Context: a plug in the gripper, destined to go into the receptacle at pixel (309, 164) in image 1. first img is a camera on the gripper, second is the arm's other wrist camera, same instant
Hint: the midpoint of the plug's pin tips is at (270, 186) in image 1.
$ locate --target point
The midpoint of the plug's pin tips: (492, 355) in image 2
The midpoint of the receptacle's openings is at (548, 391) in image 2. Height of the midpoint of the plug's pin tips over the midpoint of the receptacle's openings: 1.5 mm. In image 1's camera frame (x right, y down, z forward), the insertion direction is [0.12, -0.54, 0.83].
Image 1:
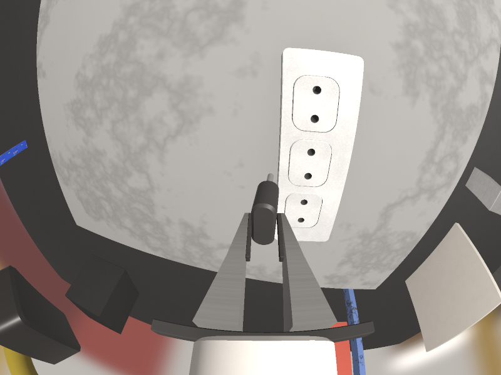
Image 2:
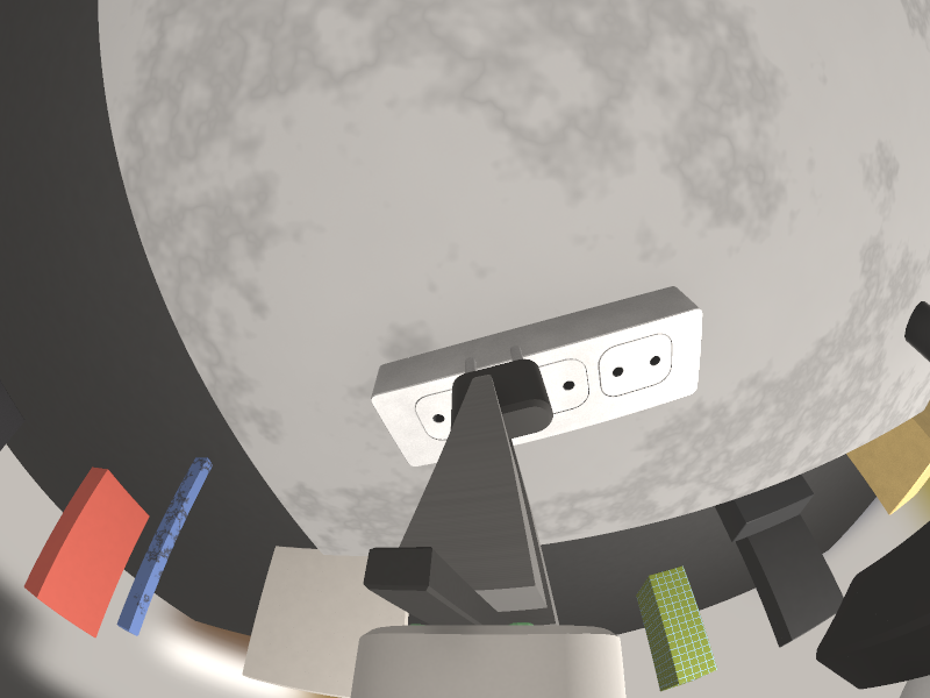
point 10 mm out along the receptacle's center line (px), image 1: (311, 171)
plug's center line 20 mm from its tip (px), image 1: (267, 202)
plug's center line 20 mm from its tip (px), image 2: (496, 383)
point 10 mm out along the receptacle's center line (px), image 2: (553, 405)
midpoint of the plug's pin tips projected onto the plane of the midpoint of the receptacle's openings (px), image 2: (492, 353)
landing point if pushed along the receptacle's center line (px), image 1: (270, 185)
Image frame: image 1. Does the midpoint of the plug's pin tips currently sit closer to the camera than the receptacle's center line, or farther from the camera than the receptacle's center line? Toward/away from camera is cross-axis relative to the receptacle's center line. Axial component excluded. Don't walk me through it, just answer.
farther
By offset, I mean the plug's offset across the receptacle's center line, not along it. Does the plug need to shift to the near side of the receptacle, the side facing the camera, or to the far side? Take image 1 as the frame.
near
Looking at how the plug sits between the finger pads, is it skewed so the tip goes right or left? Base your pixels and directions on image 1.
right
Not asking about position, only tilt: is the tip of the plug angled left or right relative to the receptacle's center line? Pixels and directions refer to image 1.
right
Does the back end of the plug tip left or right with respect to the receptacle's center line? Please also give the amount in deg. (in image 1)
3 deg left
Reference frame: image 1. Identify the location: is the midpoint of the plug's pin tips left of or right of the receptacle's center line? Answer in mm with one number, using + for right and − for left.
-30
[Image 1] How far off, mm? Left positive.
30 mm
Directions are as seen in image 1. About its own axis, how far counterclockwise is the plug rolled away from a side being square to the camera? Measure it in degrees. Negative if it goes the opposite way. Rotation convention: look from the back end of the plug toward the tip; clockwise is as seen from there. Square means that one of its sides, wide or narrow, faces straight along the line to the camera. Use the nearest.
6
